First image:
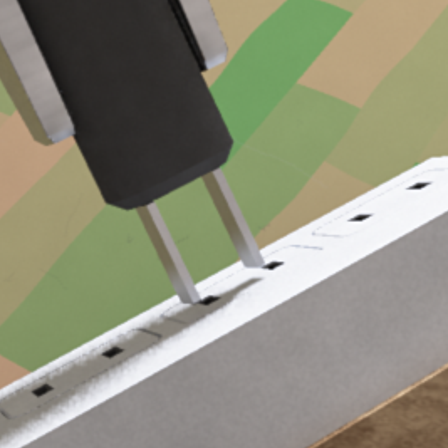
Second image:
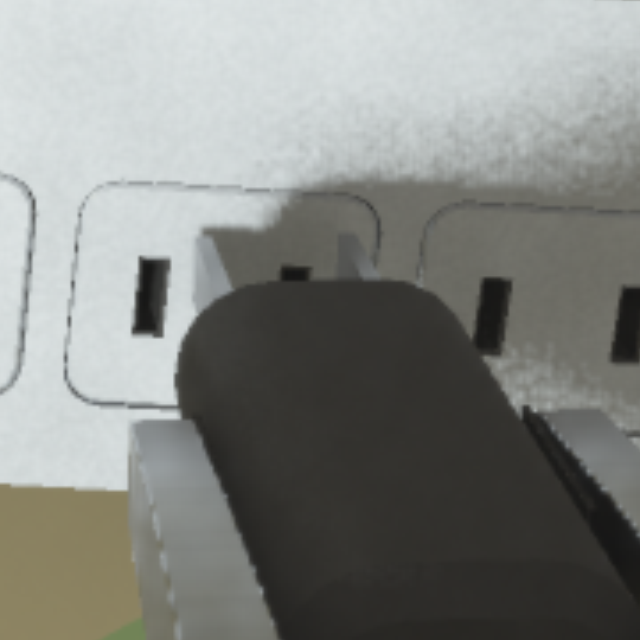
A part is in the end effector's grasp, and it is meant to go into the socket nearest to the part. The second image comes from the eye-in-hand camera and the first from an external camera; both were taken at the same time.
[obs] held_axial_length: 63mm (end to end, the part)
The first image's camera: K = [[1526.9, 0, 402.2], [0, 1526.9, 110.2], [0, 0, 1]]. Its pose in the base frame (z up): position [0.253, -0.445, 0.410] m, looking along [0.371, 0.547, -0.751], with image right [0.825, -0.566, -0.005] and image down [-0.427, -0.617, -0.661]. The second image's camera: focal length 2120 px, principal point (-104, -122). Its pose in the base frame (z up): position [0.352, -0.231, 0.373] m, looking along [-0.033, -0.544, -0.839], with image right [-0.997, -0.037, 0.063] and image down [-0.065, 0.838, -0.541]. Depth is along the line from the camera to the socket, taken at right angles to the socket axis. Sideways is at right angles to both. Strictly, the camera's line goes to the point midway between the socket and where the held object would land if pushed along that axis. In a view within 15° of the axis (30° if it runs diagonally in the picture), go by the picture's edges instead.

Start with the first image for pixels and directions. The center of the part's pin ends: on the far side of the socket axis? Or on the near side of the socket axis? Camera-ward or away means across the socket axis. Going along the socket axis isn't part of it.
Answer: near side
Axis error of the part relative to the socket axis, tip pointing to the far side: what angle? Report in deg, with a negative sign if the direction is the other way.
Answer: 0
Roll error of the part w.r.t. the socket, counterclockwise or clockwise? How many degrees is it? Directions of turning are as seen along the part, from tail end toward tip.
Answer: counterclockwise, 5°
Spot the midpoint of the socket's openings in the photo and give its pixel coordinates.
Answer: (240, 282)
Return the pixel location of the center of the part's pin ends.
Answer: (224, 284)
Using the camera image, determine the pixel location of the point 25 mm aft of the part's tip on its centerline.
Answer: (159, 150)
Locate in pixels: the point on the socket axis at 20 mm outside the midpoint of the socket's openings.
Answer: (190, 177)
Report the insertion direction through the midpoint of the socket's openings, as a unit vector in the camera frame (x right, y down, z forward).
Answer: [0.41, 0.90, 0.12]
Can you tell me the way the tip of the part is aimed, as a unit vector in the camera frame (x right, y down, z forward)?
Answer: [0.41, 0.90, 0.12]
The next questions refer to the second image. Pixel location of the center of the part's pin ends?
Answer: (272, 265)
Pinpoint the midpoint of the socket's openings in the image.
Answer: (221, 301)
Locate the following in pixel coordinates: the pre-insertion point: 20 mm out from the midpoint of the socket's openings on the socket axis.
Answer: (262, 407)
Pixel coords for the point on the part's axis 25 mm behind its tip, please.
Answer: (333, 399)
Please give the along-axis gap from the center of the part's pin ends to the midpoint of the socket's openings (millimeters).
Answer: 1.8 mm
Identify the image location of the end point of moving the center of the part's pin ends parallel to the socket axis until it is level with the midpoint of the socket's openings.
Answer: (268, 257)
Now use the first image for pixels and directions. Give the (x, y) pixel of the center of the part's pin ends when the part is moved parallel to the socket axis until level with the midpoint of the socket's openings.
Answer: (228, 294)
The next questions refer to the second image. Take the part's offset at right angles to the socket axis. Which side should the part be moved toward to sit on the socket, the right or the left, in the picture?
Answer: left
